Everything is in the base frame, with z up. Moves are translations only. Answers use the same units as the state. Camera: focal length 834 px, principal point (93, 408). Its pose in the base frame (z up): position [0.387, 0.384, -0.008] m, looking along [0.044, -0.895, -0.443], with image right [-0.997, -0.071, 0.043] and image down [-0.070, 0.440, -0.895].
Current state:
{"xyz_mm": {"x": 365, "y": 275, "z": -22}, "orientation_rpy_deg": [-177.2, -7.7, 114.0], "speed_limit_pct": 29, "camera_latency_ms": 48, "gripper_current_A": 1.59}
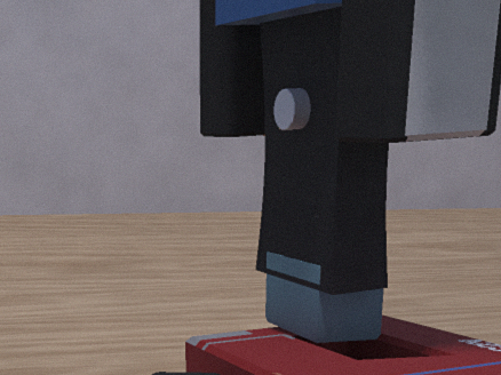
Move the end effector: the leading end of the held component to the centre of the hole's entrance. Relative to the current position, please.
{"x": -4, "y": 7, "z": 1}
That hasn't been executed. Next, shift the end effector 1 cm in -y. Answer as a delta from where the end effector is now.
{"x": 0, "y": -10, "z": 0}
